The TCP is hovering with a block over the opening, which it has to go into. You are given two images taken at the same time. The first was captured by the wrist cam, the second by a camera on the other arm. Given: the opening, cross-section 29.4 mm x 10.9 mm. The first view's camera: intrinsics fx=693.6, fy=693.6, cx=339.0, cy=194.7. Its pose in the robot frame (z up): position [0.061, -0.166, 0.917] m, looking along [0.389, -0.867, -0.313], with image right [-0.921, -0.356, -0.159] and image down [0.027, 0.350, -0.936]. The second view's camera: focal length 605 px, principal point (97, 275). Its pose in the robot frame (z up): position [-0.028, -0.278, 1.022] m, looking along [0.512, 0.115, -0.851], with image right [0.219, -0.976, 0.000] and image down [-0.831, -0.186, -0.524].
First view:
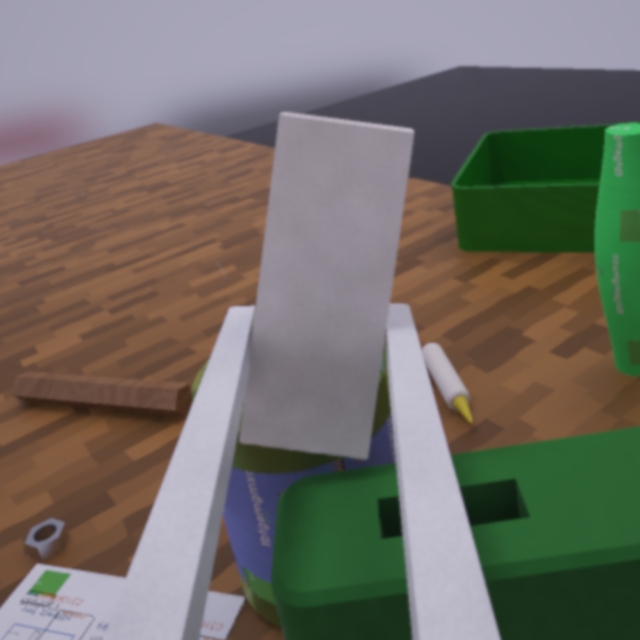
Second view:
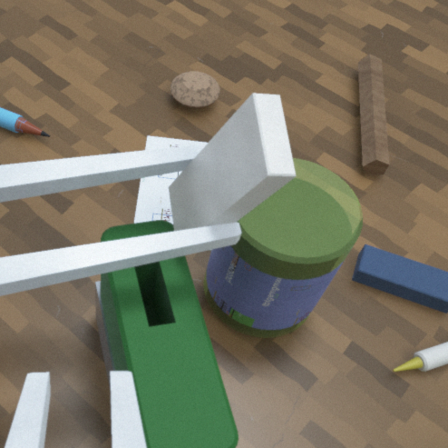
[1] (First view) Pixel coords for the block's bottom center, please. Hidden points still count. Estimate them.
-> (304, 442)
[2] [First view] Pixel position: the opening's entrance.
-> (450, 507)
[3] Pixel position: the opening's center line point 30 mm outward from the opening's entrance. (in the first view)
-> (433, 381)
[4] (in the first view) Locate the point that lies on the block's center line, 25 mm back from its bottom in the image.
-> (318, 335)
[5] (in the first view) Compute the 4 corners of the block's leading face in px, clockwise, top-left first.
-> (247, 426), (363, 442), (364, 459), (241, 443)
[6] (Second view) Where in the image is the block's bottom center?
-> (182, 219)
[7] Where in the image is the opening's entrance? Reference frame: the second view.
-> (154, 292)
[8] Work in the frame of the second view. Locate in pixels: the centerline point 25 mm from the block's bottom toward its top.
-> (208, 195)
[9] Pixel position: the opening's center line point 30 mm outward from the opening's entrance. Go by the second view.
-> (160, 251)
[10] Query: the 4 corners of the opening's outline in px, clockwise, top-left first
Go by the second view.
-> (133, 264), (159, 260), (175, 322), (148, 326)
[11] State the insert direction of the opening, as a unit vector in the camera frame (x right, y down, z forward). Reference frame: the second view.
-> [0.00, 0.52, 0.85]
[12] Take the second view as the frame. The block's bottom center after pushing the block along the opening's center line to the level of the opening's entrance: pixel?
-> (180, 228)
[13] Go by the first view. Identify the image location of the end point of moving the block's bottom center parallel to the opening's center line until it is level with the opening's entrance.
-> (309, 466)
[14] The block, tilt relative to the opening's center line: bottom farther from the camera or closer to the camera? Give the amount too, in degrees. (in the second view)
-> 11 degrees farther
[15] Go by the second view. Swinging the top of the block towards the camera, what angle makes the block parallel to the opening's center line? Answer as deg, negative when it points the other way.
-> -11
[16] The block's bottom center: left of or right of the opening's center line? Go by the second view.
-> Right
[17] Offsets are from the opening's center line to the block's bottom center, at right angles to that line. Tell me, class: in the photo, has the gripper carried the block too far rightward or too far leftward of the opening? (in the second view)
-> It has carried it too far rightward.
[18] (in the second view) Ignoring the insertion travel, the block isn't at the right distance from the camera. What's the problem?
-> It's too far from the camera.
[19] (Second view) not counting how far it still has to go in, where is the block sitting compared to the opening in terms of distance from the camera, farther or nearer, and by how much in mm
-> farther, 34.0 mm
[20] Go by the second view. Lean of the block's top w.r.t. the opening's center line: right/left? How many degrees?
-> 18 degrees right
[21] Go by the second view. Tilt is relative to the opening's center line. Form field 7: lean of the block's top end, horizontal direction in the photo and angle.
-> Right, 18°
